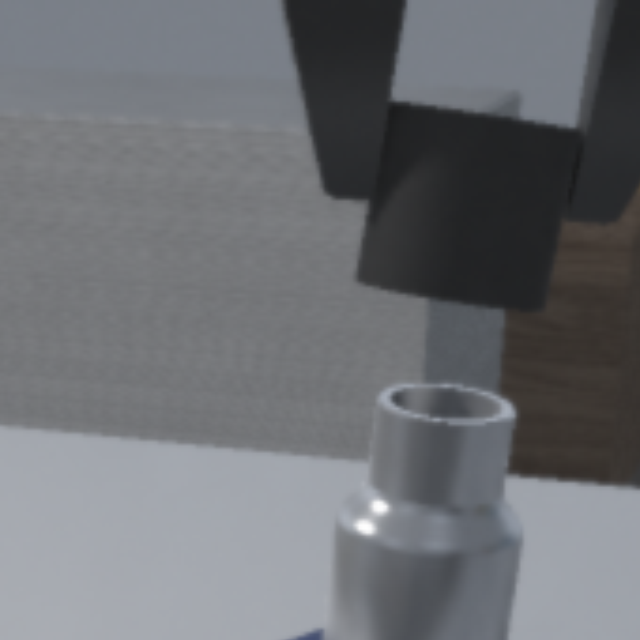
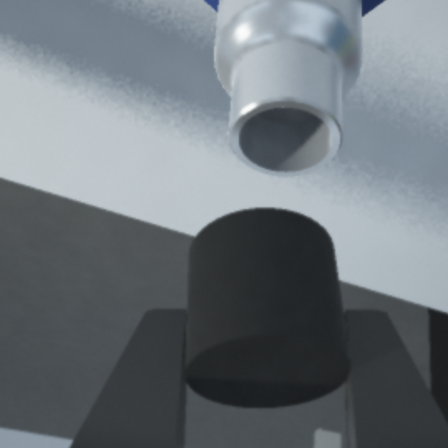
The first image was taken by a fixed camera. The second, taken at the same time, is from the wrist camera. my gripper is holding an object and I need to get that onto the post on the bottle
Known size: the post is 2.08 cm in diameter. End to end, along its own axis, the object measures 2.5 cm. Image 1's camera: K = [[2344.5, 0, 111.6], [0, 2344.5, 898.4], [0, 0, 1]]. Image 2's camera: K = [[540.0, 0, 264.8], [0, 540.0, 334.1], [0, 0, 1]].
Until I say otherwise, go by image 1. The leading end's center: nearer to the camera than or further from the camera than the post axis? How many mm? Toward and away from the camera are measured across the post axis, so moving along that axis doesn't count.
10.5 mm nearer
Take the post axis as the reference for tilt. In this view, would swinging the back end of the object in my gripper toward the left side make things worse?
No
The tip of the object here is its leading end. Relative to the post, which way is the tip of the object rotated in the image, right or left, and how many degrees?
Left, 3.2 degrees
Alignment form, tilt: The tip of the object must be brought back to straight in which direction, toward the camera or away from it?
The tip must be brought back 10.4° away from the camera.
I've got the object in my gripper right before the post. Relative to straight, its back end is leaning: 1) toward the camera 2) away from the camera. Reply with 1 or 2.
2
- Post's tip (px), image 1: [446, 402]
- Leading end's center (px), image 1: [449, 296]
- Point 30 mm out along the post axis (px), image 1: [473, 199]
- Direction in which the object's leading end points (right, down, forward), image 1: [-0.15, 0.94, 0.32]
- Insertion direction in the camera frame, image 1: [-0.06, 0.88, 0.48]
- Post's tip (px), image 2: [285, 142]
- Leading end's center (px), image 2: [261, 257]
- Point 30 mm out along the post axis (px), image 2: [279, 291]
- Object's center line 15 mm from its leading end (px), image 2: [265, 325]
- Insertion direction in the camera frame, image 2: [0.04, -0.93, 0.35]
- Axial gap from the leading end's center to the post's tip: 18.4 mm
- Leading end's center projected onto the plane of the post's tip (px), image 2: [265, 176]
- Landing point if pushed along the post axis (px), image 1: [432, 422]
